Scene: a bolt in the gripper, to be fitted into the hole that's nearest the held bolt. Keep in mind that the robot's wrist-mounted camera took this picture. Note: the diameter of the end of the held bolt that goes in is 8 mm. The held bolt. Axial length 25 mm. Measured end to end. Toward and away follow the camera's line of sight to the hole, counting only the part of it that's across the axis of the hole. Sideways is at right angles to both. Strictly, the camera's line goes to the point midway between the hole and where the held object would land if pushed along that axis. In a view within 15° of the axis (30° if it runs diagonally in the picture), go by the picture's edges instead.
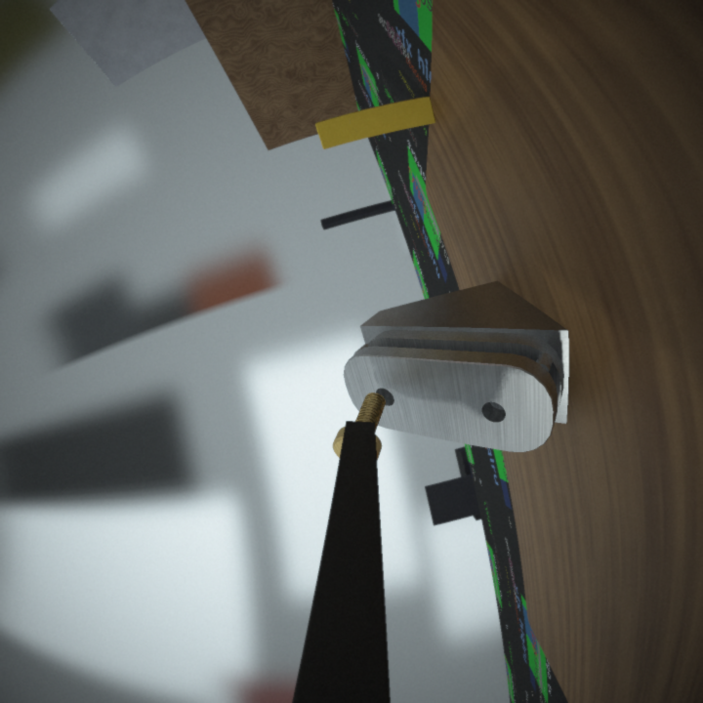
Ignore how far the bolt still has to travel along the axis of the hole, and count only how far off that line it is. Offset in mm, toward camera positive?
4 mm
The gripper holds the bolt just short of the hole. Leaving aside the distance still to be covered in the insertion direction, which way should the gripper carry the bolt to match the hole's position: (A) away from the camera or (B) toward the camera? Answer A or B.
A
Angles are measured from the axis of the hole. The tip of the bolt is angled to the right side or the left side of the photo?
It is angled to the left side.
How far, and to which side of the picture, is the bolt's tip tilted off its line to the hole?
16° to the left
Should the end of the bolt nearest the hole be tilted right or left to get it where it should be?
right
